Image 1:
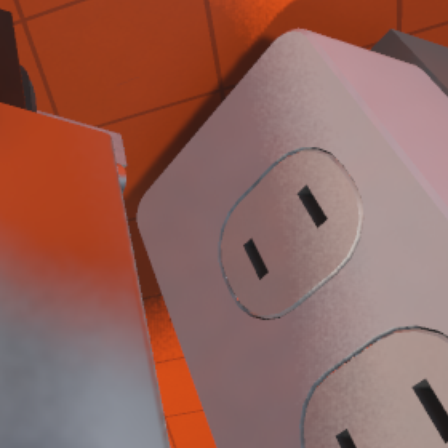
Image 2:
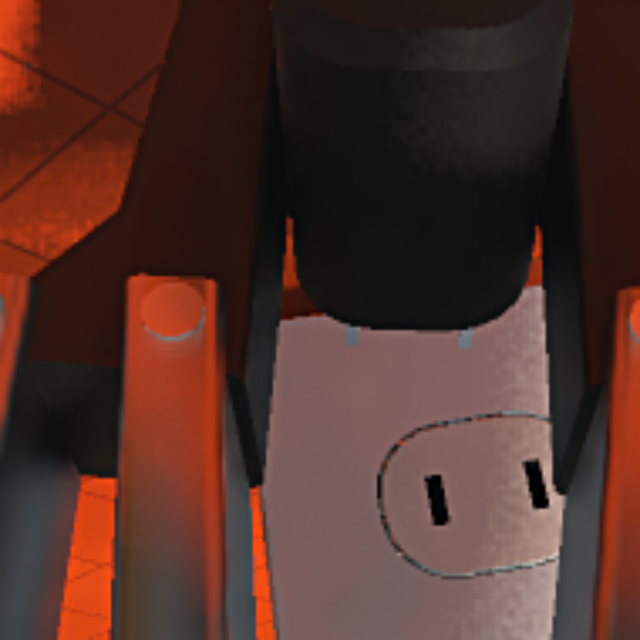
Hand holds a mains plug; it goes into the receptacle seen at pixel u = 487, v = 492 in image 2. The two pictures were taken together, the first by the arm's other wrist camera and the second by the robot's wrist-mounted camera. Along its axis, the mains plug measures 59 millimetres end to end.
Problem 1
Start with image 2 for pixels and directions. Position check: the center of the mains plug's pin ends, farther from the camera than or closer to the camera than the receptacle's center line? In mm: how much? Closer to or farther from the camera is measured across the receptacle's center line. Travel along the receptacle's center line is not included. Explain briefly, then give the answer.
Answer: Image 2: tip at (408, 325), receptacle at (487, 492)
Image 1: tip at (100, 174), receptacle at (282, 233)
Let g be the gap along the axis, d the offset away from image 2's camera, and s the offset to the right in image 2
s ≈ -11.5 mm
In image 2 it looks 17.4 mm out along the axis: 0.39 g + 0.92 d + 0.08 s = 17.4
In image 1 it looks 27.3 mm out along the axis: 0.75 g + 0.38 d - 0.54 s = 27.3
Solving: g = 23.0 mm, d = 10.2 mm
Answer: 10.2 mm farther
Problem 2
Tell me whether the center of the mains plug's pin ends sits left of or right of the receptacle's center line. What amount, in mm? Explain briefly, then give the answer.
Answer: Tip at (408, 325), receptacle at (487, 492)
Gap along the axis ≈ 22.8 mm
Pushed straight in, it lands at (405, 412)
Its miss has a component of 89.8 px left
Scale that way ≈ 7.83 px/mm
Offset = 89.8 / 7.83 = 11.5 mm
Answer: 11.5 mm left
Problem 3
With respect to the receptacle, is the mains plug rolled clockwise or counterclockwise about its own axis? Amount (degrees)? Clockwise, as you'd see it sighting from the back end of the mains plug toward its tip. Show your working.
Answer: Across its tip, its midline runs from (346, 323) to (470, 326)
Matched to the receptacle, that would run from (347, 333) to (469, 316)
So it's rolled about 10° clockwise
Answer: 10° clockwise
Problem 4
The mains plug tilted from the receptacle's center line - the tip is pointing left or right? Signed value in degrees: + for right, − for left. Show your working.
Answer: Tip at (408, 325)
50 mm back along its center line: (421, 22)
If it were straight, that would be at (417, 22)
The difference has a component of 3.3 px right
At about 11.86 px/mm, that's 3.3 / 11.86 = 0.3 mm
Its back end leans asin(0.3 / 50) = 0° that way
Answer: 0
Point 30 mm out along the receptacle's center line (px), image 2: (507, 383)
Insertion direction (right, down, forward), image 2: [0.03, 0.71, 0.71]
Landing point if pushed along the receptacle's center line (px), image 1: (219, 205)
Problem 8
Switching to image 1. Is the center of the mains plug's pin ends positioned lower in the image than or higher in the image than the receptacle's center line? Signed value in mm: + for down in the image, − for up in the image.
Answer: -1.6
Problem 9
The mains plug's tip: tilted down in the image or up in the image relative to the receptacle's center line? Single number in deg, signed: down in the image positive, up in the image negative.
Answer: 0
